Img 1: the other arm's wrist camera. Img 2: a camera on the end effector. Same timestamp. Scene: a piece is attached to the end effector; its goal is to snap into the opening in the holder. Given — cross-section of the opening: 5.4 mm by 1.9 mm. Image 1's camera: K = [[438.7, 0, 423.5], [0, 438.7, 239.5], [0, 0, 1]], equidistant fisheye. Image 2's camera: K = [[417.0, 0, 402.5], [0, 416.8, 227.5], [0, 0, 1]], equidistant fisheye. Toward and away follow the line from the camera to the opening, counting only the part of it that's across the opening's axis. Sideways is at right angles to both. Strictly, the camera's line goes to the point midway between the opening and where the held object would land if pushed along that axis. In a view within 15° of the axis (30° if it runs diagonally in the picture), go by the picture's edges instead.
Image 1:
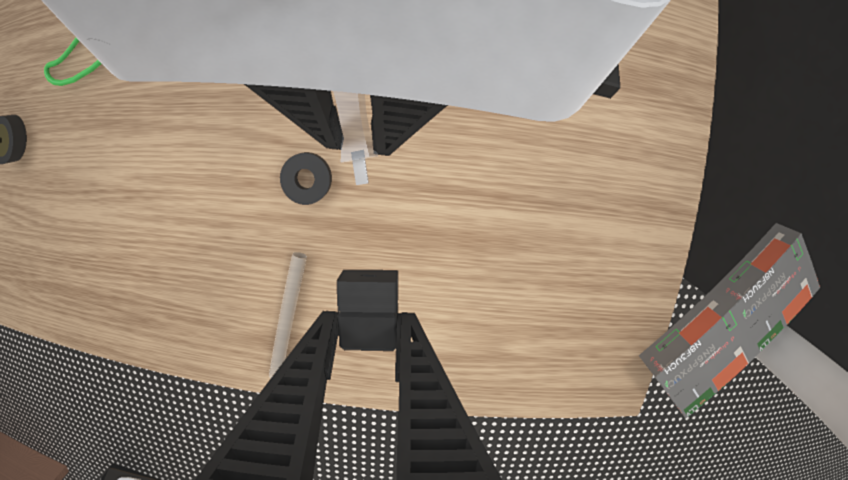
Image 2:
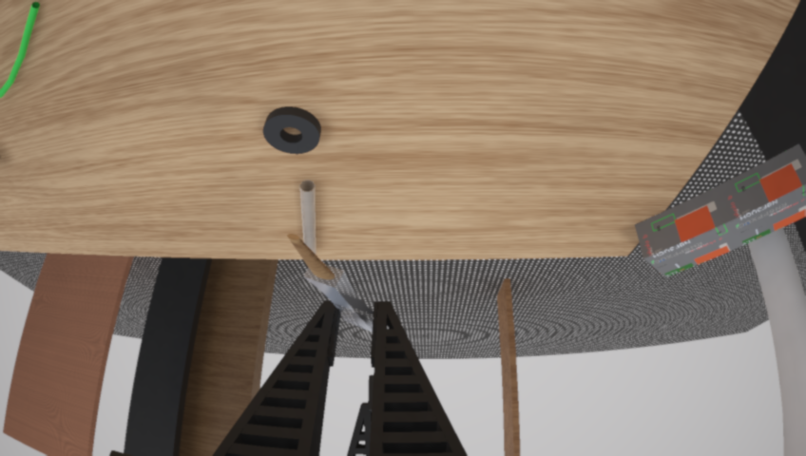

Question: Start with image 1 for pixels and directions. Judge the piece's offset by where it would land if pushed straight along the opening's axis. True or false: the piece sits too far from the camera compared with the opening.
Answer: True
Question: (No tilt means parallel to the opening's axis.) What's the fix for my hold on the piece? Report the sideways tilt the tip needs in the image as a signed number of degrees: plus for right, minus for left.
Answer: -9°
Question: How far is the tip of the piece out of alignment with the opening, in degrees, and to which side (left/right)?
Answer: 9 degrees, right
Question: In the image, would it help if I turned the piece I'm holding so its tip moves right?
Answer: No
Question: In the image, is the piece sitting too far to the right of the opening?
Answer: No
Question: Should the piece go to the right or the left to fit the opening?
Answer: It should go to the right.
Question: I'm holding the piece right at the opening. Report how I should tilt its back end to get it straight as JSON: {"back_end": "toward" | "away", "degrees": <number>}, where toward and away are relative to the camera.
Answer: {"back_end": "toward", "degrees": 3}
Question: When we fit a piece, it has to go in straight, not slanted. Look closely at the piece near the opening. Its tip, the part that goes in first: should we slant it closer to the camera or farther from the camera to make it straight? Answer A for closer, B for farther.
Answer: B
